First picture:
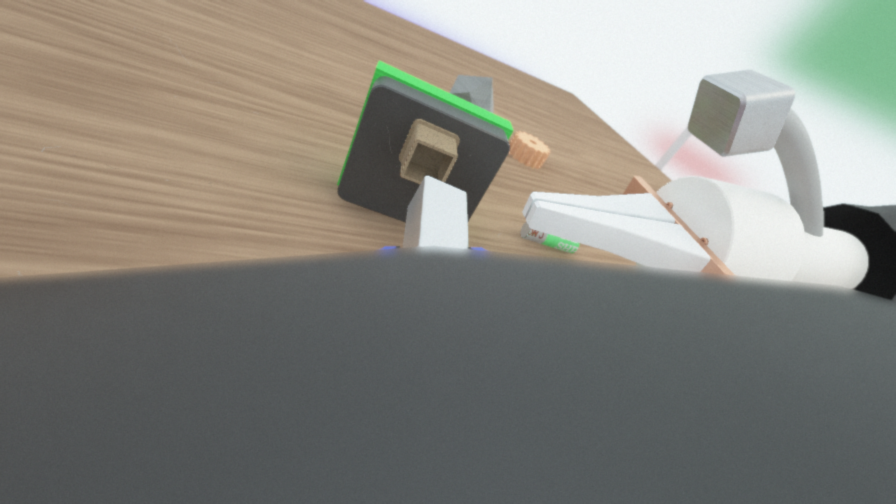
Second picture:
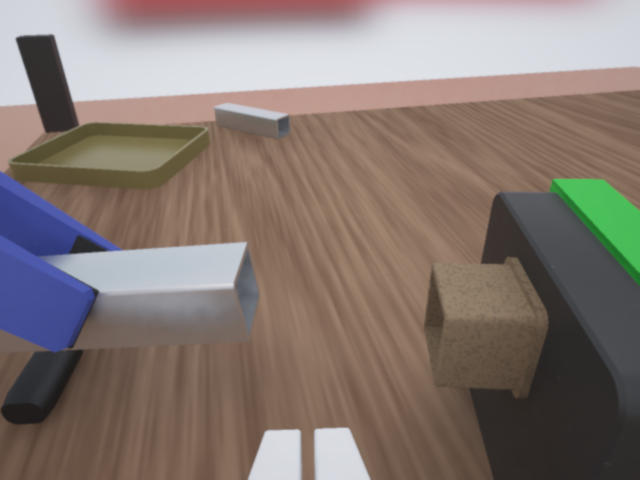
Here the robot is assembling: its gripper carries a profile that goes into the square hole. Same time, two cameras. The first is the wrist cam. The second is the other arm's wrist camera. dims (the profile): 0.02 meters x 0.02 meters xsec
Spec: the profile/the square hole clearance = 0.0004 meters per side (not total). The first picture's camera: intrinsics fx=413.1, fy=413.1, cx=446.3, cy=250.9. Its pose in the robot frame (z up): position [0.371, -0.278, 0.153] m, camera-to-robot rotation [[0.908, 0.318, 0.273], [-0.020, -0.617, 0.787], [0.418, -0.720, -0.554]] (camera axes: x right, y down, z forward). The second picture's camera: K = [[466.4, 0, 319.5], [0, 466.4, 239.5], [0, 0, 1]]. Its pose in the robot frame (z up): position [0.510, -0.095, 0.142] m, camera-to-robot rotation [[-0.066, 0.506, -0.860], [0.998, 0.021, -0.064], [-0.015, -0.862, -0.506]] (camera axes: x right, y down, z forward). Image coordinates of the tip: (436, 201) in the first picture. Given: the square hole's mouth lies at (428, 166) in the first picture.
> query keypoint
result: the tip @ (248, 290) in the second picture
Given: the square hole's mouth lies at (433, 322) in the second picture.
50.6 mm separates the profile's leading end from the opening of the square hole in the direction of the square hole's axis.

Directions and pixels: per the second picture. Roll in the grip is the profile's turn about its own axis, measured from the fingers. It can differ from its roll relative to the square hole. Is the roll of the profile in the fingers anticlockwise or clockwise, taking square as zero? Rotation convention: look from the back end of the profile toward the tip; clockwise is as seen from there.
clockwise
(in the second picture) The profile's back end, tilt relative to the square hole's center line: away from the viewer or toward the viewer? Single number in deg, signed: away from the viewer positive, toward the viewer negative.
3
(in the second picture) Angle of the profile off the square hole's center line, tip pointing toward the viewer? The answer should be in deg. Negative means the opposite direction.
3
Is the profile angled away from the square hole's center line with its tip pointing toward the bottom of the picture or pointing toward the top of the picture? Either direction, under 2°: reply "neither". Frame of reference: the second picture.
up
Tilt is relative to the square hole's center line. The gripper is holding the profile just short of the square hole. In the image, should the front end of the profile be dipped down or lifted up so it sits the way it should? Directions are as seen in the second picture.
down
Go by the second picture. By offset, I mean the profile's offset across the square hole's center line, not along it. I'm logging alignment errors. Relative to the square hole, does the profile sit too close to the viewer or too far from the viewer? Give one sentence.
It sits too close to the viewer.
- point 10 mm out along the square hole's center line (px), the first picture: (428, 174)
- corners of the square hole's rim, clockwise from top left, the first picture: (418, 142), (453, 157), (438, 188), (403, 174)
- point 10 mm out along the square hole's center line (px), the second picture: (396, 321)
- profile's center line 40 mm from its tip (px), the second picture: (108, 298)
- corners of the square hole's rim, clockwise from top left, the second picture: (432, 270), (444, 317), (434, 378), (424, 326)
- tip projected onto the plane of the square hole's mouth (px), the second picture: (437, 296)
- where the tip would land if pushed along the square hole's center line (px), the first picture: (436, 151)
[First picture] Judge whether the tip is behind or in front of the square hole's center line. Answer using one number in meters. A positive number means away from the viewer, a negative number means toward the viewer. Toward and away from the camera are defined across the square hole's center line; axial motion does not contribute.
-0.0086
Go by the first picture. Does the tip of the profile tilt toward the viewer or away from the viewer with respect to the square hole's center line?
toward
